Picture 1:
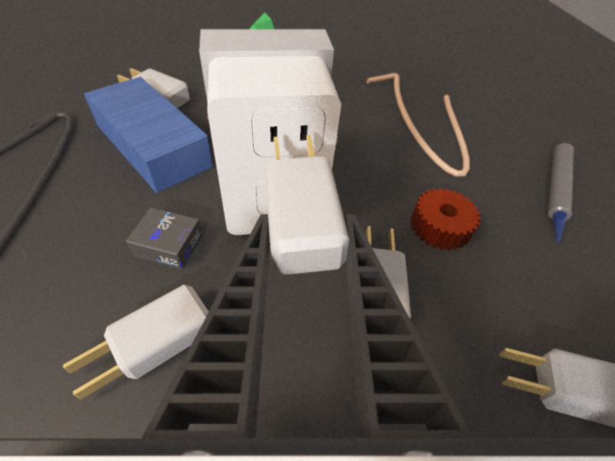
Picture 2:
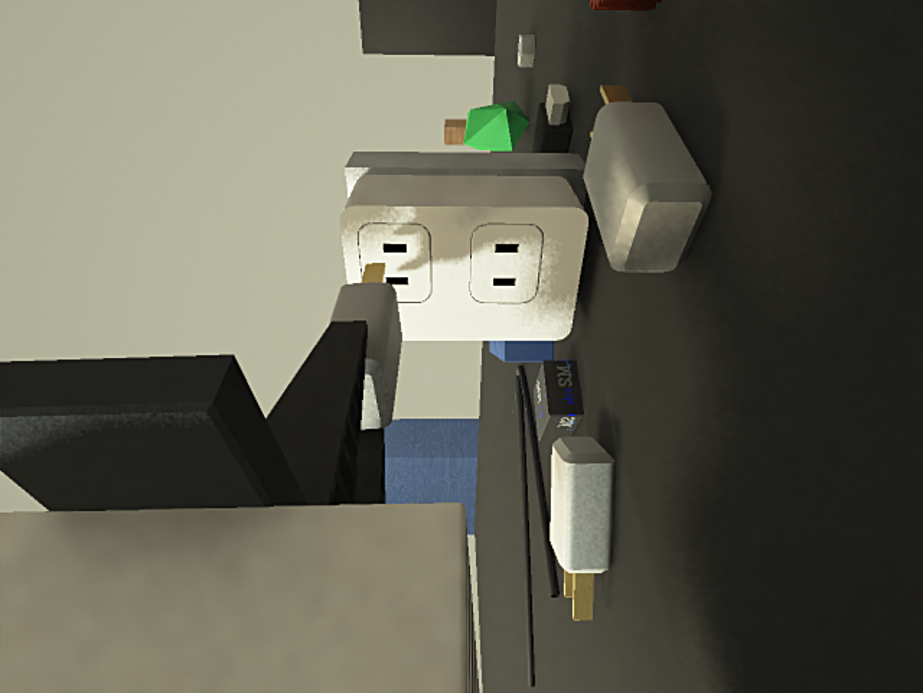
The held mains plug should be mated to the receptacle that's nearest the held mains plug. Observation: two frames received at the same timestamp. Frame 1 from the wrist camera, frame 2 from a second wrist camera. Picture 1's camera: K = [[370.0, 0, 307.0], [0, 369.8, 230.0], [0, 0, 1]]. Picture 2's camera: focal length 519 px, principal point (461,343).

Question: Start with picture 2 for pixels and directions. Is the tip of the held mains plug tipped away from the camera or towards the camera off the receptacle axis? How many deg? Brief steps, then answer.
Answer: Tip at (379,281)
20 mm back along its center line: (371,315)
If it were straight, that would be at (371,314)
The difference has a component of 1.7 px away from the camera
At about 2.83 px/mm, that's 1.7 / 2.83 = 0.6 mm
Its rear end leans asin(0.6 / 20) = 2° that way, so its tip points towards the camera
Final answer: towards, 2 degrees
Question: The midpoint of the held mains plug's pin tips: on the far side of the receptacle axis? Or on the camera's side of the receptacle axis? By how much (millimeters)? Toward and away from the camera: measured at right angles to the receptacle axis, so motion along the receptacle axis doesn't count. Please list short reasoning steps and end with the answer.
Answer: Picture 2: tip at (379,281), receptacle at (396,265)
Picture 1: tip at (292,141), receptacle at (288,133)
Let g be the gap along the axis, d the offset away from picture 2's camera, and s the offset to the right in picture 2
s ≈ -4.4 mm
In picture 2 it looks 6.4 mm out along the axis: 0.46 g + 0.89 d + 0.02 s = 6.4
In picture 1 it looks 3.3 mm out along the axis: 0.59 g - 0.34 d + 0.73 s = 3.3
Solving: g = 11.7 mm, d = 1.2 mm
Final answer: far side, 1.2 mm
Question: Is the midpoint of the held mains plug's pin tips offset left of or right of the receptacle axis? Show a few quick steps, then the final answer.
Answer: Tip at (379,281), receptacle at (396,265)
Gap along the axis ≈ 11.7 mm
Pushed straight in, it lands at (382,265)
Its miss has a component of 12.9 px left
Scale that way ≈ 2.93 px/mm
Offset = 12.9 / 2.93 = 4.4 mm
Final answer: left
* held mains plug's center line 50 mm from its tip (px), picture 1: (308,241)
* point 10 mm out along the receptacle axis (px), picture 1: (291,148)
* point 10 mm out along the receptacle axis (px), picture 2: (393,278)
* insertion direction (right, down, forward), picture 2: [-0.02, -0.58, 0.82]
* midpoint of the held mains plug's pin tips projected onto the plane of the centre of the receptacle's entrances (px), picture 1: (288,124)
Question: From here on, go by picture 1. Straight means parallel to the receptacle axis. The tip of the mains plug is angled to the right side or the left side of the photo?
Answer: It is angled to the right side.
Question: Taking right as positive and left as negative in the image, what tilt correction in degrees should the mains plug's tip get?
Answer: -2°
